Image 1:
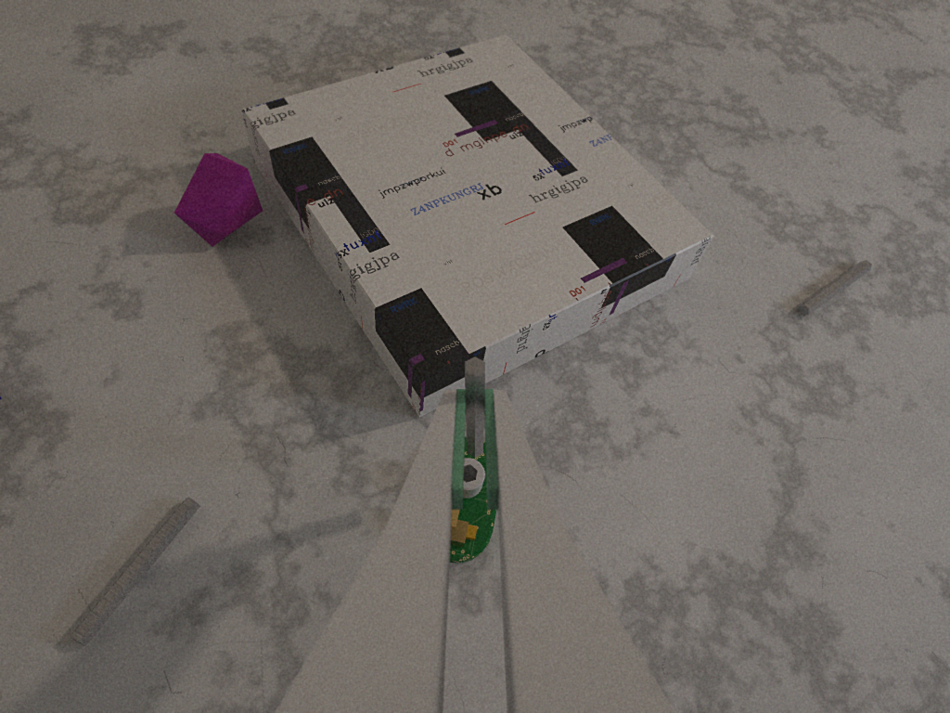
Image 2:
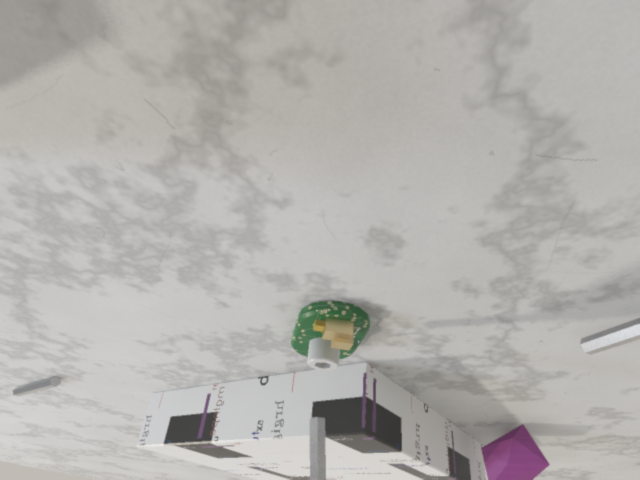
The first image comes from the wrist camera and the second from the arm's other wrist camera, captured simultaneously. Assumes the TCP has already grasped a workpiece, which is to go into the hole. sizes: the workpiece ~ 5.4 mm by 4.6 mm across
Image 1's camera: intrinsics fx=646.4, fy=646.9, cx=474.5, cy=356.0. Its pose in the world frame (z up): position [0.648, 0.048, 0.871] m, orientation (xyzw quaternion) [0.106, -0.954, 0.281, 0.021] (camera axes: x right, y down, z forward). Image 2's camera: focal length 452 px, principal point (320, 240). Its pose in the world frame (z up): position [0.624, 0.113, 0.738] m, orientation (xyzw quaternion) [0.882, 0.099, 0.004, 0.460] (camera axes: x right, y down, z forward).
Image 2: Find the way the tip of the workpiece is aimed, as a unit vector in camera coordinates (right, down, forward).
[-0.02, -0.82, 0.57]
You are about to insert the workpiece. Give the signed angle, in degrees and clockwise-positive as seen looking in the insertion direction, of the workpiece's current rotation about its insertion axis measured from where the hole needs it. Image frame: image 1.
-11.1°
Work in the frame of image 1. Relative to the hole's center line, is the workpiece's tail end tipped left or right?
Left
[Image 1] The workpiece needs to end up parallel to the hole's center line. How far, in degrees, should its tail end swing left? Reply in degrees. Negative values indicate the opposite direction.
-5.7
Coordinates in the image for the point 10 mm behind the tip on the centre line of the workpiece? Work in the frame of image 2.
(317, 454)
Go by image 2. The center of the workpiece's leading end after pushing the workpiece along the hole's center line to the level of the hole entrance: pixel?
(321, 365)
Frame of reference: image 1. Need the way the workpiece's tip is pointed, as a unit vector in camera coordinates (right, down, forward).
[0.00, 0.54, 0.84]
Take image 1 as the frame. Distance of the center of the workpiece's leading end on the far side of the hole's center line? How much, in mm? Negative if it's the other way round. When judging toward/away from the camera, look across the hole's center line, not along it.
+1
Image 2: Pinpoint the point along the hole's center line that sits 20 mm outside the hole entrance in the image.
(317, 430)
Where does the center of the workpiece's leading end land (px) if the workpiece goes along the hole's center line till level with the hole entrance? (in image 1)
(469, 471)
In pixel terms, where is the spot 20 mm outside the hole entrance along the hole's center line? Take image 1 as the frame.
(474, 445)
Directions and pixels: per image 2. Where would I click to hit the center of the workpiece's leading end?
(317, 418)
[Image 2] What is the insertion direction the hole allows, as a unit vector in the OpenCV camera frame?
[0.08, -0.81, 0.58]
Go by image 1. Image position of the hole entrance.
(468, 473)
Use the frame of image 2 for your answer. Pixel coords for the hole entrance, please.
(323, 365)
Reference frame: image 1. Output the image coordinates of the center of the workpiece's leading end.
(475, 449)
